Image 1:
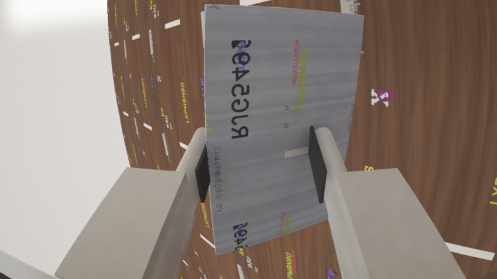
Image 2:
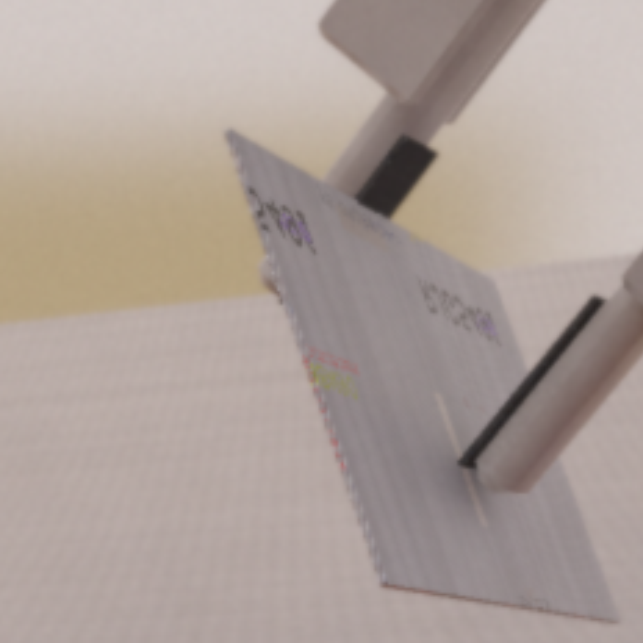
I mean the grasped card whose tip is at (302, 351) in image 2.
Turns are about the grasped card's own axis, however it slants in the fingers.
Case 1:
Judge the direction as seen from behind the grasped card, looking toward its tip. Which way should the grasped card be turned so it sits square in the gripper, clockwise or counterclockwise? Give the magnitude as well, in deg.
Clockwise, 27 degrees

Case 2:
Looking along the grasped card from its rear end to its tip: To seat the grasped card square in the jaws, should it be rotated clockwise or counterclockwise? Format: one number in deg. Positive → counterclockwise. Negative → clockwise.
-27

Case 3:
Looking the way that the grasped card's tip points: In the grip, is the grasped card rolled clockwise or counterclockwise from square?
Counterclockwise

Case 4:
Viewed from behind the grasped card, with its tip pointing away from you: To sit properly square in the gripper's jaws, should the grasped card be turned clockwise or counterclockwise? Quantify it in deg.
Clockwise, 27 degrees
